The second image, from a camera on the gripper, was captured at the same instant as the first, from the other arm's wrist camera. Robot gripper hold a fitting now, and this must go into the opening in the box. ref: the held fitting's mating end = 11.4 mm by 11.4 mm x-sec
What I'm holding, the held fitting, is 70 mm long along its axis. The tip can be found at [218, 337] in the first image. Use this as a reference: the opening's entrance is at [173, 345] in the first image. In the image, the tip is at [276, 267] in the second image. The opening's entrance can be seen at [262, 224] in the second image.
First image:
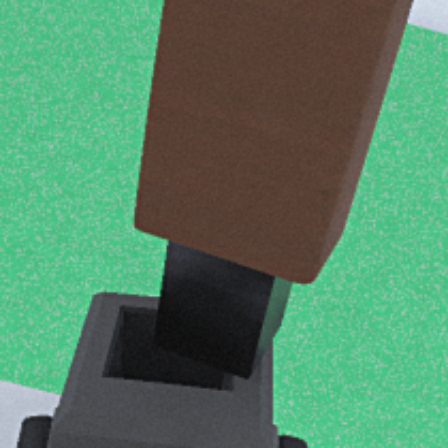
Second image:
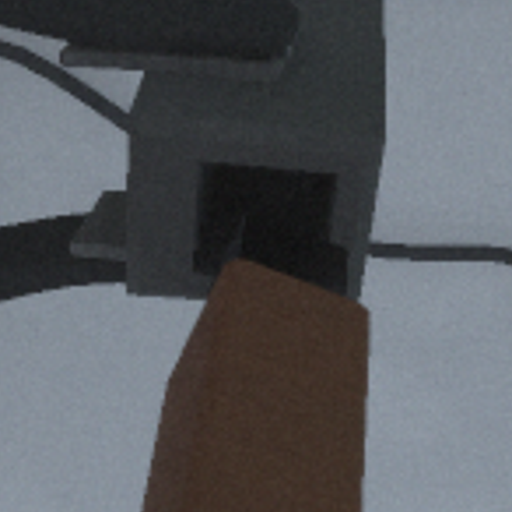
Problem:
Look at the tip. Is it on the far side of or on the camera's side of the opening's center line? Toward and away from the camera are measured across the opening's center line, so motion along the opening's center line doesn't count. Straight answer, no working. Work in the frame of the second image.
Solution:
far side
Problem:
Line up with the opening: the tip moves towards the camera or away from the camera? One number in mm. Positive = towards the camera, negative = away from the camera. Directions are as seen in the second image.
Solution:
4.9
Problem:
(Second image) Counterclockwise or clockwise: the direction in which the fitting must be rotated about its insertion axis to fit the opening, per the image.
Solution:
counterclockwise
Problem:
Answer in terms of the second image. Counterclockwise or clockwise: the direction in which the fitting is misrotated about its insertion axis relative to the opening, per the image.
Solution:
clockwise
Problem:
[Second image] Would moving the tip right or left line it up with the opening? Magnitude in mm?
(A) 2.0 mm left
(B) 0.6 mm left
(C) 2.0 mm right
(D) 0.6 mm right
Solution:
A
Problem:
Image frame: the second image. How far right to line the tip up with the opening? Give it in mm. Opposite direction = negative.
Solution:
-2.0
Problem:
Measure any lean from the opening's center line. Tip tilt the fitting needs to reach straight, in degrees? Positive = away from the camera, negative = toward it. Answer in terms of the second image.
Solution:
+3°
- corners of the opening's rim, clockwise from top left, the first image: [124, 307], [232, 320], [228, 388], [107, 374]
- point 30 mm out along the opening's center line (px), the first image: [202, 87]
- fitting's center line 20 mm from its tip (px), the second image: [260, 386]
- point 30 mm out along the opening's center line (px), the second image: [239, 399]
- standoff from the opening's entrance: 0.4 mm
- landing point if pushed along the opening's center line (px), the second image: [277, 265]
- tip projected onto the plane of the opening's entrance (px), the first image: [218, 340]
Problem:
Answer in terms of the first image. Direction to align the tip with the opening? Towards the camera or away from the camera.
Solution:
towards
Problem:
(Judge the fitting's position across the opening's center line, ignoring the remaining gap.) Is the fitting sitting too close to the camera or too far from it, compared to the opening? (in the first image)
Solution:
Too far
